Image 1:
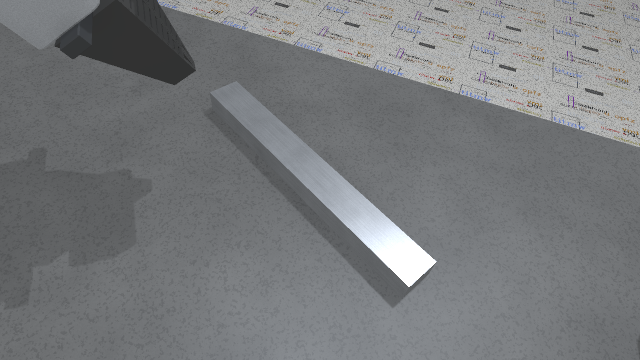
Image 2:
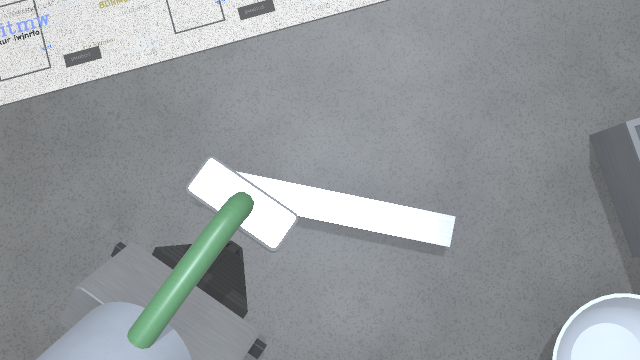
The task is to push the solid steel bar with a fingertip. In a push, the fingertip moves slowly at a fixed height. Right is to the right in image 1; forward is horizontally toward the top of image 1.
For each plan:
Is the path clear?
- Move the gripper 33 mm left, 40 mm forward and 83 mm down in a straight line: No
